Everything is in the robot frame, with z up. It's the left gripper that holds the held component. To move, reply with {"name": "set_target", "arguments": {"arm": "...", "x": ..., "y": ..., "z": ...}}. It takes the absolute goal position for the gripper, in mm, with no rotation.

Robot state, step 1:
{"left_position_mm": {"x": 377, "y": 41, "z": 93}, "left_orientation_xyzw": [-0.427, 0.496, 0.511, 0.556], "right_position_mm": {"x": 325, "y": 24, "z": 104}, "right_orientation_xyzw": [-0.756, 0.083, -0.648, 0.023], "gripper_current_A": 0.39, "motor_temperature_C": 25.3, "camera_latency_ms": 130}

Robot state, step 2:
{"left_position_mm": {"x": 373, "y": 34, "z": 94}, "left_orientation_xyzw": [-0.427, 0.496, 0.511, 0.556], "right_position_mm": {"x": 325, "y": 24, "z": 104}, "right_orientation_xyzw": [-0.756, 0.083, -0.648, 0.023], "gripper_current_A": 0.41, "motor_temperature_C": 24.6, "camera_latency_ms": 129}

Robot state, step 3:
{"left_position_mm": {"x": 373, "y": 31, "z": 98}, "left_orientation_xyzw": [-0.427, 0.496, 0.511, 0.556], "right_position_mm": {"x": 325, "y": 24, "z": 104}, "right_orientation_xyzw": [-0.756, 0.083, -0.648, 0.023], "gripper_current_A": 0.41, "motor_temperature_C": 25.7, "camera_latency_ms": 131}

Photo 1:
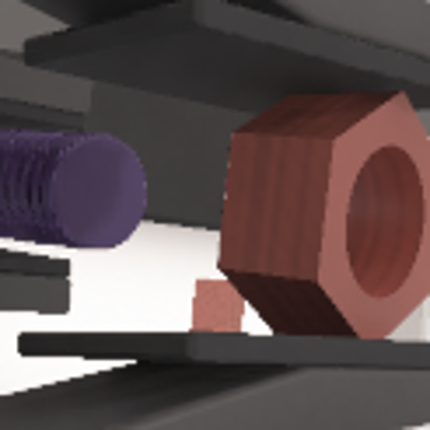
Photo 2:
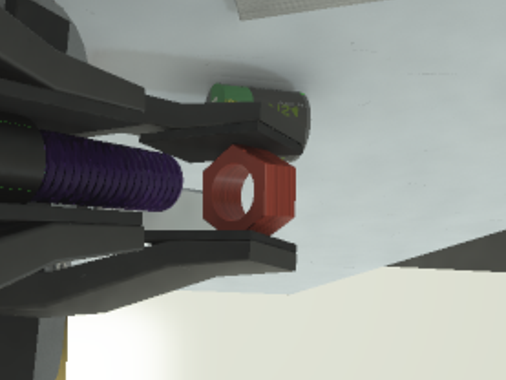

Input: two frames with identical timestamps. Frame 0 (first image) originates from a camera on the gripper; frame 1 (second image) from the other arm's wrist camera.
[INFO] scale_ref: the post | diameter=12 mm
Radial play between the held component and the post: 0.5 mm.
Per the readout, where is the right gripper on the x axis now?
325 mm

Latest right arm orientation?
[-0.756, 0.083, -0.648, 0.023]

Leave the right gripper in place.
{"name": "set_target", "arguments": {"arm": "right", "x": 325, "y": 24, "z": 104}}

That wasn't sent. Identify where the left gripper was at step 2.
{"x": 373, "y": 34, "z": 94}
